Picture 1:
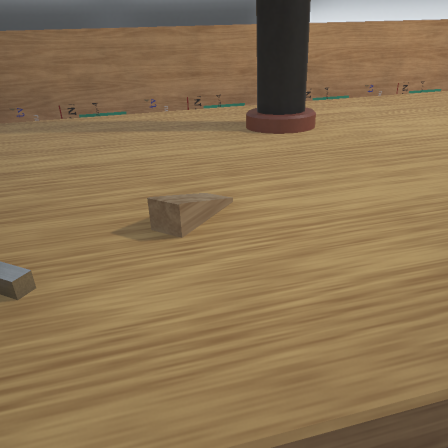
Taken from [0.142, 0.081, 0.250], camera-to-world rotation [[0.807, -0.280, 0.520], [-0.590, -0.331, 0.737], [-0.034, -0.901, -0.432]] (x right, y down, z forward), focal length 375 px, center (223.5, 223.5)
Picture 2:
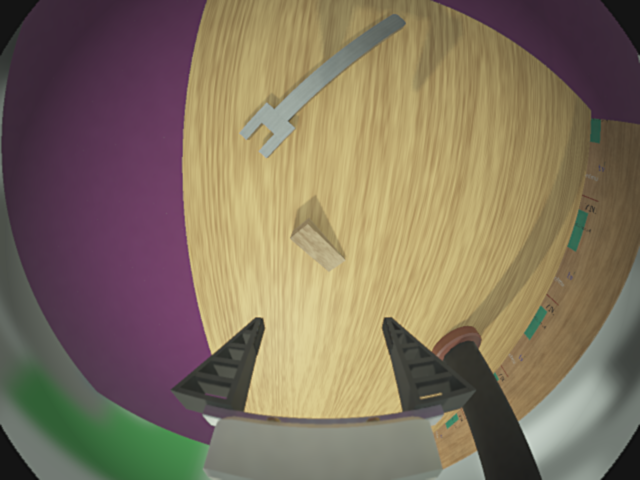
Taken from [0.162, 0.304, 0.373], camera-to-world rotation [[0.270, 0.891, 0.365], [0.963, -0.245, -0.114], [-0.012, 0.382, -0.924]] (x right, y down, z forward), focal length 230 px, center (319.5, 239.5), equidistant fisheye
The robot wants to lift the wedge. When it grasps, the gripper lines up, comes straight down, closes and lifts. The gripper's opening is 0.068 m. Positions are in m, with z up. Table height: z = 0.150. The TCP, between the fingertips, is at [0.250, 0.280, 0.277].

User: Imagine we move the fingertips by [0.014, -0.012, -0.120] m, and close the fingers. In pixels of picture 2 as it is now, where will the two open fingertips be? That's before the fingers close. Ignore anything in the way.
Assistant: [284, 256] and [348, 255]

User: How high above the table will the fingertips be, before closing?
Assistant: 0.007 m

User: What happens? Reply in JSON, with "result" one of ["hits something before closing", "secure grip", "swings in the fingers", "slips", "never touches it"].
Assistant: {"result": "slips"}

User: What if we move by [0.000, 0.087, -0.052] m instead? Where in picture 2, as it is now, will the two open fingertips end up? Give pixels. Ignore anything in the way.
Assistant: [391, 249] and [467, 247]

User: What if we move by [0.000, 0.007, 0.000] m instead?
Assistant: [274, 321] and [393, 319]

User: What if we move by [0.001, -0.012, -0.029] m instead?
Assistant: [258, 298] and [356, 299]

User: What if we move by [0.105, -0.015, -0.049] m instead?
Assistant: [303, 364] and [369, 363]
